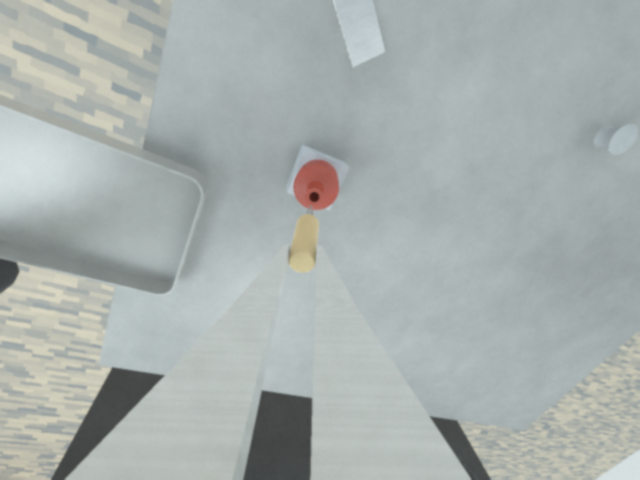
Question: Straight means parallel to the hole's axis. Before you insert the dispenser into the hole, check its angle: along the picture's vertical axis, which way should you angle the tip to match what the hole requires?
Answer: Down
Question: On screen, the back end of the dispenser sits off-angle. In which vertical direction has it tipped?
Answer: Down
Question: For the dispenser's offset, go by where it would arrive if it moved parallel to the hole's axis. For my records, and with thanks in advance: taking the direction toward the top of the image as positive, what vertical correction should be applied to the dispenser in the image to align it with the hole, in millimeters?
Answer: -3.2 mm
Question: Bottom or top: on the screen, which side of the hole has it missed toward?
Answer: top
